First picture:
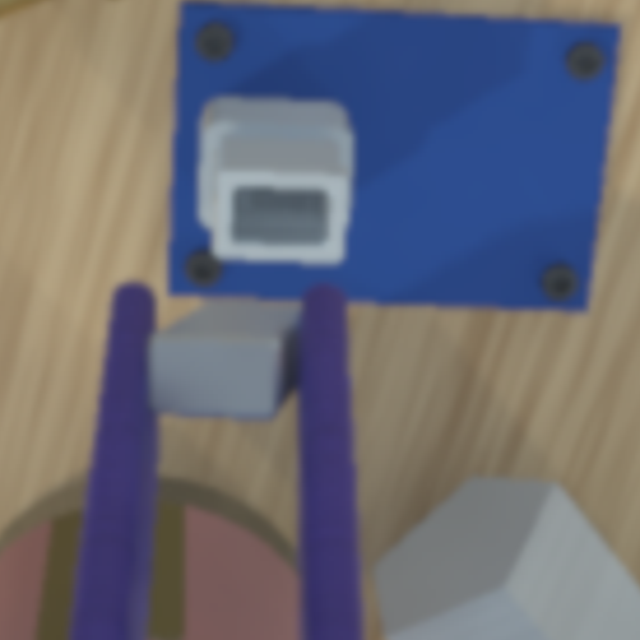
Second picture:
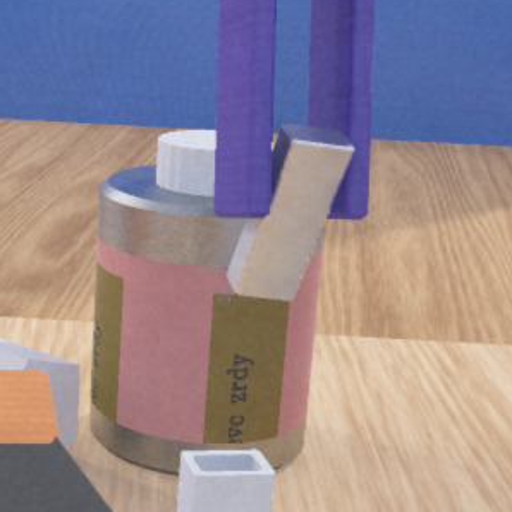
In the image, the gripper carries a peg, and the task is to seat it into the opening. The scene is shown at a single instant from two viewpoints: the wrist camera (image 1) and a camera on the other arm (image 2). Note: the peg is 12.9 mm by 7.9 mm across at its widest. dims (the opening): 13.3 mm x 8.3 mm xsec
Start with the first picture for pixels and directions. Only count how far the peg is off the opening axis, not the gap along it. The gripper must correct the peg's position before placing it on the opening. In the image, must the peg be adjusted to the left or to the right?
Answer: To the right
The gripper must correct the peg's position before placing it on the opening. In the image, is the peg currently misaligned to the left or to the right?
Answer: To the left
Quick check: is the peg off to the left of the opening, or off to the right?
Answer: It's off to the left.
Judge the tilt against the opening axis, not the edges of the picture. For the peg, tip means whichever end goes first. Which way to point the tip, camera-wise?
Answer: Toward the camera.
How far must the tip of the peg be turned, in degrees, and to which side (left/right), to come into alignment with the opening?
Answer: 6.9 degrees, left
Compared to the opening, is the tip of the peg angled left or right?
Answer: Right.
